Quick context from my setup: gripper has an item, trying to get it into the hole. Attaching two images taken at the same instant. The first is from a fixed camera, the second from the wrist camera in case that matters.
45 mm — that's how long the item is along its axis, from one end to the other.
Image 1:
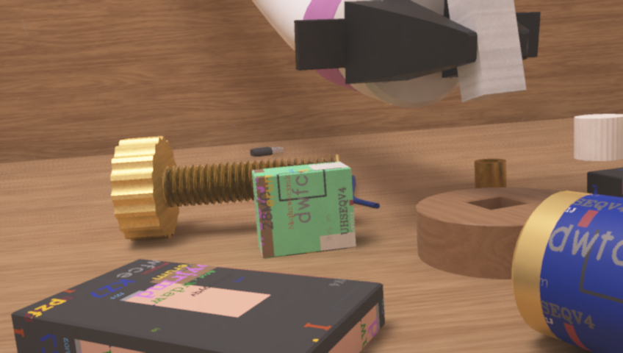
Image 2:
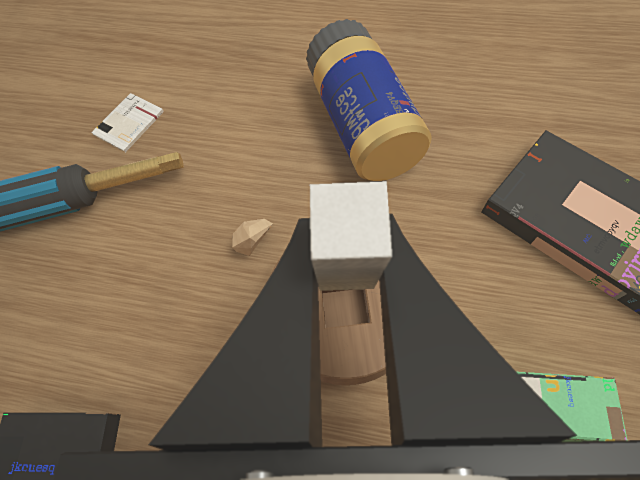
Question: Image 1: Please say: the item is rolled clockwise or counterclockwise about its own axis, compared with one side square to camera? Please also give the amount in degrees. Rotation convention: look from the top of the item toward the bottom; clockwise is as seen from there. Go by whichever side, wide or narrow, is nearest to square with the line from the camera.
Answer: 32 degrees counterclockwise

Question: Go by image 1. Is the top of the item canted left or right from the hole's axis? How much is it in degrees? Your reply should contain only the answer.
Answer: 7 degrees left

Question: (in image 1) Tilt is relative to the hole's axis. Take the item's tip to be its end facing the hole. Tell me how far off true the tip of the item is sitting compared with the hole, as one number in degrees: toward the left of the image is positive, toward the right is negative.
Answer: -7°

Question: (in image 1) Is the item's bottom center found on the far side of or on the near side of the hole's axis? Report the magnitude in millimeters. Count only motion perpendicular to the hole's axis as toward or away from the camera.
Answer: 1 mm to the near side

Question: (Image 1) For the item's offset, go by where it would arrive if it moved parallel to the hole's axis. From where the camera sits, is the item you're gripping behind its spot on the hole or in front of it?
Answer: In front

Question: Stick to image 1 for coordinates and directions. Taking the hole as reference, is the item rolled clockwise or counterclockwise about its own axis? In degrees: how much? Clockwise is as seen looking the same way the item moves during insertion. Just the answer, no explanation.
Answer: 5 degrees clockwise

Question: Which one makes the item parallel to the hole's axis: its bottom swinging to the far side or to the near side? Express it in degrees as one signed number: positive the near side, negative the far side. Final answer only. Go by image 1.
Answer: -8

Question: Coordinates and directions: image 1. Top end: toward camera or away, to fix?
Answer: toward

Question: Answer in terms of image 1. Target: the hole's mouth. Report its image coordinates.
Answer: (496, 202)

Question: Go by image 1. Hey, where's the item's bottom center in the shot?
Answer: (493, 96)

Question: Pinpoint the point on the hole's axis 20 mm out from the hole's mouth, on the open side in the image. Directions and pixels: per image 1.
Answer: (495, 149)

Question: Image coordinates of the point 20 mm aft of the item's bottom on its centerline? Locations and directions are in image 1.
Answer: (485, 42)

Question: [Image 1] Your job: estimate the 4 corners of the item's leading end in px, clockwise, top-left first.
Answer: (461, 102), (485, 94), (526, 90), (500, 98)

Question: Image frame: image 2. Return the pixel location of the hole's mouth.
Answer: (344, 303)

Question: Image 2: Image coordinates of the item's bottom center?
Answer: (345, 263)

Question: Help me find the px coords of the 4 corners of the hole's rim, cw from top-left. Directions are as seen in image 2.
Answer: (320, 285), (363, 280), (370, 322), (325, 327)

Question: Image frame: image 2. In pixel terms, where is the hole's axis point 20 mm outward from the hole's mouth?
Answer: (344, 286)

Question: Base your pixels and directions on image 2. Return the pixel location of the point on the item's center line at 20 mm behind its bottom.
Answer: (347, 248)

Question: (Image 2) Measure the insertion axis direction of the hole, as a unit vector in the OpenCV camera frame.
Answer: [0.06, 0.43, 0.90]

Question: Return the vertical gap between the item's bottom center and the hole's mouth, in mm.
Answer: 40

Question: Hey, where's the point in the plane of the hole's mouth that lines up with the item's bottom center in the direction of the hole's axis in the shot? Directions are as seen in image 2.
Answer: (346, 301)

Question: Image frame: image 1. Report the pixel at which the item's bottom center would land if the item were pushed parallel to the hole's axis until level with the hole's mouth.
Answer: (495, 202)
